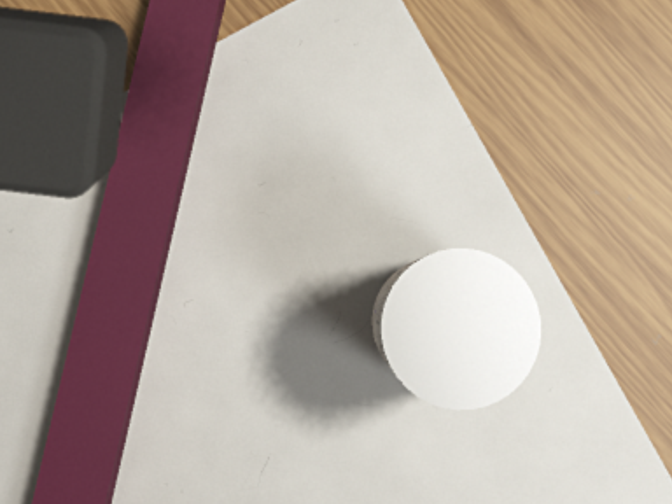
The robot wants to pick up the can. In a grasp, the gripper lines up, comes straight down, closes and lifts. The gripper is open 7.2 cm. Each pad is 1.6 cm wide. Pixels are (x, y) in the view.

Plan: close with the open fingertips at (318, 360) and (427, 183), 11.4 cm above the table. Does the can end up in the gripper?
No
